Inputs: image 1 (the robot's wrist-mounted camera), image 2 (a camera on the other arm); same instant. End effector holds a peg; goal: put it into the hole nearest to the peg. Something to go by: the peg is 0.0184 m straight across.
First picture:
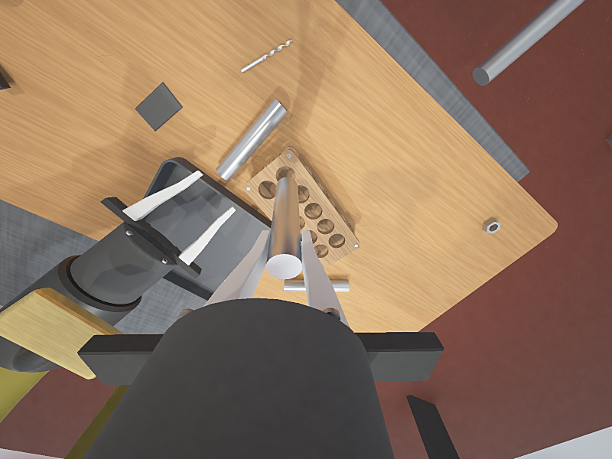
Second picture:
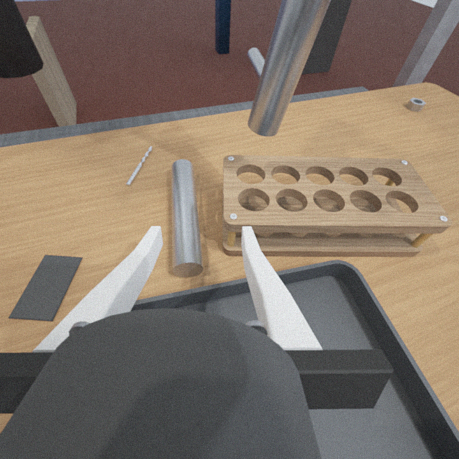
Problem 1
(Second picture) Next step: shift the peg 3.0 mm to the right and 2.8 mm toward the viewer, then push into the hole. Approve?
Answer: Not yet. That move goes the wrong way. Swing the peg's tail end 9 deg to the left, pivoting on its leading end. Move the peg 3.0 mm to the left and 2.8 mm toward the viewer. Then push it straight in.
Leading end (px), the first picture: (287, 187)
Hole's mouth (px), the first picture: (285, 176)
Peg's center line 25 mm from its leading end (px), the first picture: (286, 200)
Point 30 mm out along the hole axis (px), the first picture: (283, 184)
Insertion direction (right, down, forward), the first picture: [-0.02, -0.48, 0.88]
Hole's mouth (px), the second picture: (250, 173)
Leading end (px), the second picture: (262, 126)
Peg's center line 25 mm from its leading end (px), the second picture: (277, 82)
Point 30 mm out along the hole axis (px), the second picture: (256, 133)
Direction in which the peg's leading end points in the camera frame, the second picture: [-0.19, 0.56, 0.81]
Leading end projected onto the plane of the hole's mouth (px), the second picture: (255, 171)
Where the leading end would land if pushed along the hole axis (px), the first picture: (289, 177)
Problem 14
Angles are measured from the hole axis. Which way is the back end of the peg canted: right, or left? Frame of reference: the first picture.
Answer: It's canted right.
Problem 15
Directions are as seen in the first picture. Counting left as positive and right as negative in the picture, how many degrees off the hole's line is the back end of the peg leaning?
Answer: -3°
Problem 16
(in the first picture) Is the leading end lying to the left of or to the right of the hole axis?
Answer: Right
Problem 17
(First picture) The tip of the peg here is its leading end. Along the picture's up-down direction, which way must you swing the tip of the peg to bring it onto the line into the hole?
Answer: Downward
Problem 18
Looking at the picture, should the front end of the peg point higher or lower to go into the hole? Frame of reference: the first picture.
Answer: lower
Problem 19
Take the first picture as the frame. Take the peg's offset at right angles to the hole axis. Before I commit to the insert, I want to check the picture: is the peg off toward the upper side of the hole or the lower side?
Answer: It's off toward the lower side in the picture.
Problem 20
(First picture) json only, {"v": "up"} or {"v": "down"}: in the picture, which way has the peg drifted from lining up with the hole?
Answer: {"v": "down"}
